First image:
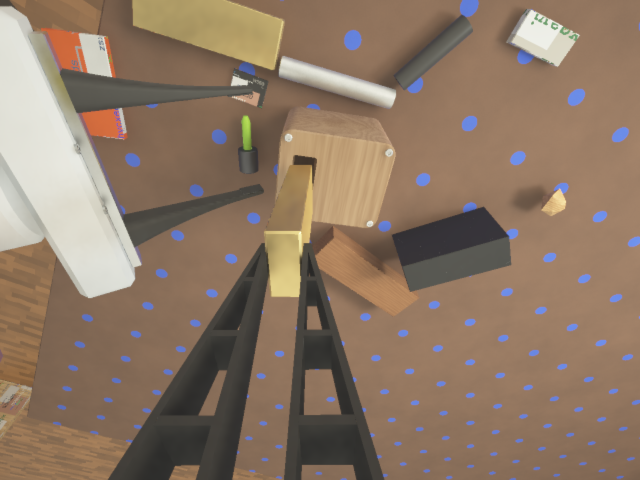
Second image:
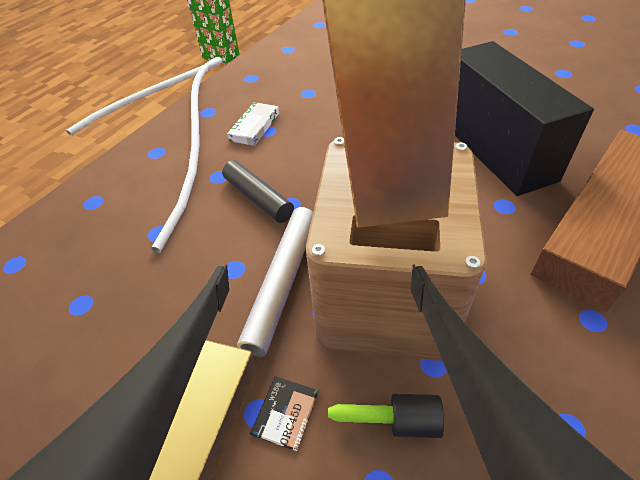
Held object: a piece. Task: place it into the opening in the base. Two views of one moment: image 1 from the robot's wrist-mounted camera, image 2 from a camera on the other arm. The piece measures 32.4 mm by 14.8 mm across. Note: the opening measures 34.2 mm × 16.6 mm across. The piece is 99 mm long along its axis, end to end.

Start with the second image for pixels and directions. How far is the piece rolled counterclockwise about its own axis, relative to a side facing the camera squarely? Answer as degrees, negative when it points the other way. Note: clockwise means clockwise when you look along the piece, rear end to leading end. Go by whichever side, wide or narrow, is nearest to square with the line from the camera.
6
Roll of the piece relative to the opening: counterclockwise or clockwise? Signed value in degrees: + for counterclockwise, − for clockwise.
9
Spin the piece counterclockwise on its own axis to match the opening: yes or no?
no
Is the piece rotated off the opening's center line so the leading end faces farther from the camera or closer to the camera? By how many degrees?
2° farther
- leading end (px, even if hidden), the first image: [301, 188]
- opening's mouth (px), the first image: [302, 179]
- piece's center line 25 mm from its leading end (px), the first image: [298, 201]
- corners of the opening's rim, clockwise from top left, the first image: [293, 154], [317, 158], [310, 202], [288, 199]
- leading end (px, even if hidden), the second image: [399, 209]
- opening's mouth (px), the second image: [394, 232]
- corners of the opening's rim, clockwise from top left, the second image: [353, 214], [439, 219], [440, 252], [348, 245]
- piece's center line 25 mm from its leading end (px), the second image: [397, 156]
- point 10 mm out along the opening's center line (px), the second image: [396, 214]
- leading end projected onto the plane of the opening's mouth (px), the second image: [396, 232]
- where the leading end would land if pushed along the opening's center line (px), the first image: [302, 180]
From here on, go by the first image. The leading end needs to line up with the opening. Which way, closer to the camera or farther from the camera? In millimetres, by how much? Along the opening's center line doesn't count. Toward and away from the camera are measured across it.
0.8 mm closer
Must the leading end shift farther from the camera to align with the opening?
no
